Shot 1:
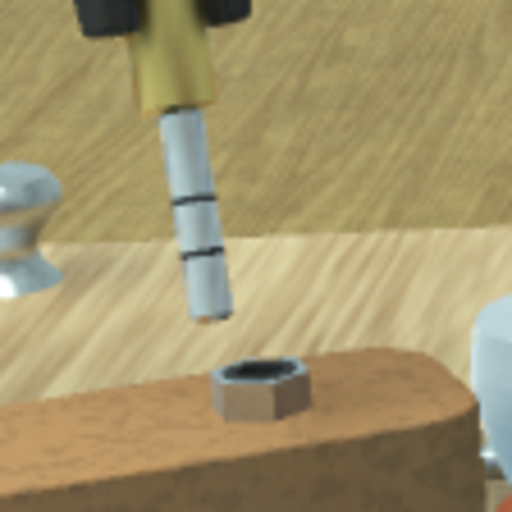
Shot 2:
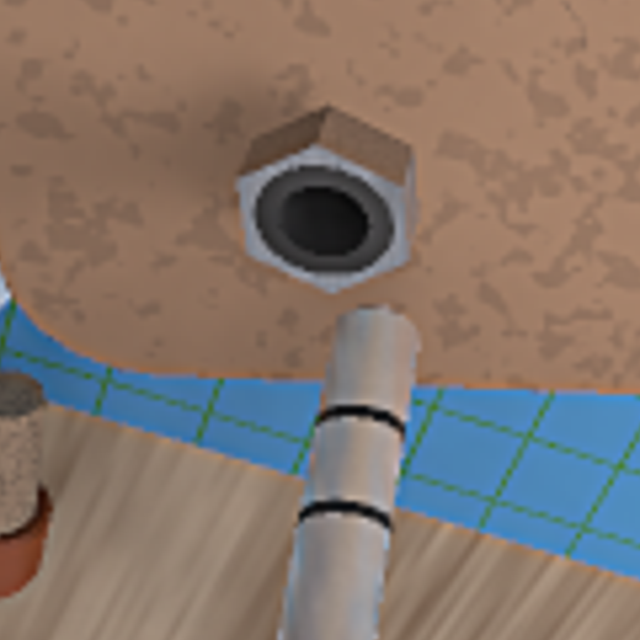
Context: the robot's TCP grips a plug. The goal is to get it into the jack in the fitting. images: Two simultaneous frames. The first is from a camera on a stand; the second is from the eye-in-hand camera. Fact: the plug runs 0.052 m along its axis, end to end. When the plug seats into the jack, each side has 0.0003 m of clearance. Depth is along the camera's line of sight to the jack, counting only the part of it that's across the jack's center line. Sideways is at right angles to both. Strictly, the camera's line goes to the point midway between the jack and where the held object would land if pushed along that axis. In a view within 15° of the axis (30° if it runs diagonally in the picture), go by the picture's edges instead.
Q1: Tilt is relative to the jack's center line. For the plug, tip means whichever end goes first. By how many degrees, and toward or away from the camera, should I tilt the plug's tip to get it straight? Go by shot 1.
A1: 18 degrees, away from the camera.
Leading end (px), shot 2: (378, 320)
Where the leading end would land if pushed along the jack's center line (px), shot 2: (392, 265)
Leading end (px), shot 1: (213, 322)
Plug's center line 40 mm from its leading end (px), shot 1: (167, 36)
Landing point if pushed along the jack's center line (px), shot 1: (218, 369)
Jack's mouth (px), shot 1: (259, 370)
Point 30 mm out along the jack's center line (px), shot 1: (238, 160)
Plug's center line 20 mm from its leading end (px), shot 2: (338, 565)
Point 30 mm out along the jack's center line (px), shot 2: (237, 502)
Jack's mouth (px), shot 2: (324, 221)
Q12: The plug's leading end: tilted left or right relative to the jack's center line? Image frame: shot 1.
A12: Right
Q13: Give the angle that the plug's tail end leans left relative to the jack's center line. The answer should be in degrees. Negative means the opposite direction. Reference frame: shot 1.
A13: 4
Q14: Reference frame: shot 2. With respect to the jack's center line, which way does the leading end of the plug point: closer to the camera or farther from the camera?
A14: Closer
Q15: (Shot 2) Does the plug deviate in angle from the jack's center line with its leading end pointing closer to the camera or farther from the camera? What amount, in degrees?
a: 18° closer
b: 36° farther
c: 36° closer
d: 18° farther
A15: a
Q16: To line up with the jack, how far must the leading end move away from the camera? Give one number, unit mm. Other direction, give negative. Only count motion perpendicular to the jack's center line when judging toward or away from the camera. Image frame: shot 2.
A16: -2.5
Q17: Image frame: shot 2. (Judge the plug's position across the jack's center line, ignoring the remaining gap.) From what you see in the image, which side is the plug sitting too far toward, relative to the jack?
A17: The right
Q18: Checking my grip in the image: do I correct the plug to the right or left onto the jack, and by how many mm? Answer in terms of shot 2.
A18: Left, 5.8 mm
